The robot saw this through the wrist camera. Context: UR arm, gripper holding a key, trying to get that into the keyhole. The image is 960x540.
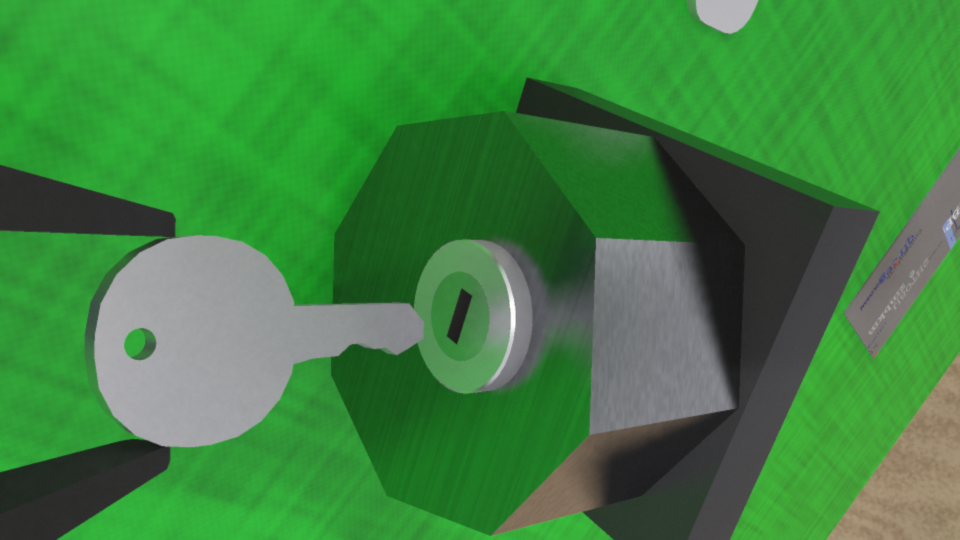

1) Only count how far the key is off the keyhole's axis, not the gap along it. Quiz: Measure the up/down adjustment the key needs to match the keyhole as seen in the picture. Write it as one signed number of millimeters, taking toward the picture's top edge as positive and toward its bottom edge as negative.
+1.8 mm
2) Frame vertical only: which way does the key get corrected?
Toward the top
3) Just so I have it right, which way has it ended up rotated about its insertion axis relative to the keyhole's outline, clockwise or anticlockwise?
Anticlockwise
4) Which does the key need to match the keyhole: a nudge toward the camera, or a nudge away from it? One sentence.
It needs a nudge toward the camera.
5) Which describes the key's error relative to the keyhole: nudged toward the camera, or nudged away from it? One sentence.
It's nudged away from the camera.
